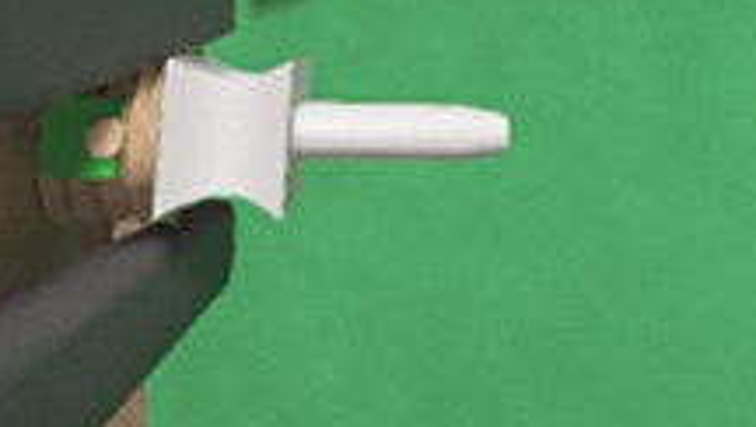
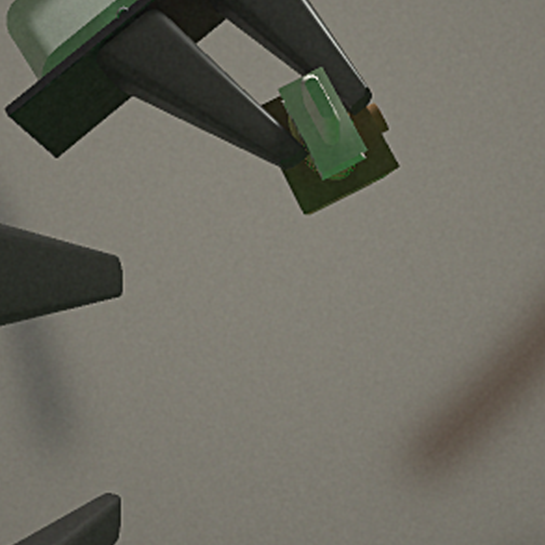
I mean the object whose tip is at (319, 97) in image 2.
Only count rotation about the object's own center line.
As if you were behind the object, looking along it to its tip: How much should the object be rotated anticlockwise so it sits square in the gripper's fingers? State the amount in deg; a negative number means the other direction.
-14
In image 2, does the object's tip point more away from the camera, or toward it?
Toward
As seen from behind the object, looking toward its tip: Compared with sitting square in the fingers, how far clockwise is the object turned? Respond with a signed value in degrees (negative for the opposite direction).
-14
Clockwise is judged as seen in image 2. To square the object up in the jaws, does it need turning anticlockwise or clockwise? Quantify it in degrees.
Anticlockwise, 14°
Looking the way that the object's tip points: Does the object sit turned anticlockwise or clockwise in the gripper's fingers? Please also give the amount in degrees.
Anticlockwise, 14°
